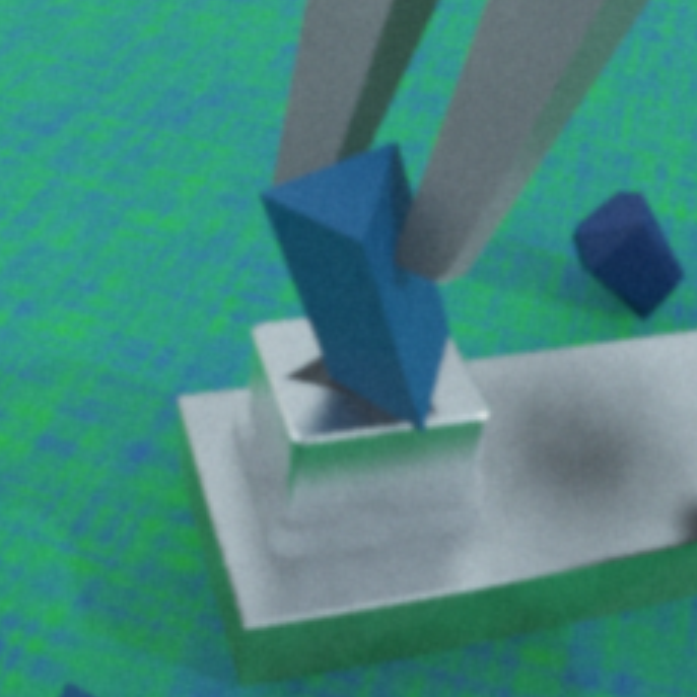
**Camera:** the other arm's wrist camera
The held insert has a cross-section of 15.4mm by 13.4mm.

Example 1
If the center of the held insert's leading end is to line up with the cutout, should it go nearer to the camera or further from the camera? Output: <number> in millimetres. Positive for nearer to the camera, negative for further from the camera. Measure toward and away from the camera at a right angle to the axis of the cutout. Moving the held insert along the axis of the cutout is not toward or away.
-5.1
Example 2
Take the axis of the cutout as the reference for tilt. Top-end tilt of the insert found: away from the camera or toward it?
The top end is tilted 9.4° toward the camera.
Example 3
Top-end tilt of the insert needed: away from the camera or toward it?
The top end needs tilting 9.4° away from the camera.
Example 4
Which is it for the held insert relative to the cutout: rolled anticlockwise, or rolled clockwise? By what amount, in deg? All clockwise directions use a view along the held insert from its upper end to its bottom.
32.0° clockwise
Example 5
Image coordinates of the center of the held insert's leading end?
[401, 379]
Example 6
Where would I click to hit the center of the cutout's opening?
[369, 367]
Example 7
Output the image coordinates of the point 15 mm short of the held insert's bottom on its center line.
[371, 289]
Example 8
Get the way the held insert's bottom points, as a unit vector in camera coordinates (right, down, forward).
[0.28, 0.68, 0.67]
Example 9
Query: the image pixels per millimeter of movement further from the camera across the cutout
5.3
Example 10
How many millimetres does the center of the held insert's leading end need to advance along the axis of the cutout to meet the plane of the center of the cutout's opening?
3.2 mm
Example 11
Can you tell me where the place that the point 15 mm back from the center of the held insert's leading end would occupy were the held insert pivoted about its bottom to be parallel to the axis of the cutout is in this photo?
[418, 276]
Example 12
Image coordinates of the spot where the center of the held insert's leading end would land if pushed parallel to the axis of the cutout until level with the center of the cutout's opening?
[397, 400]
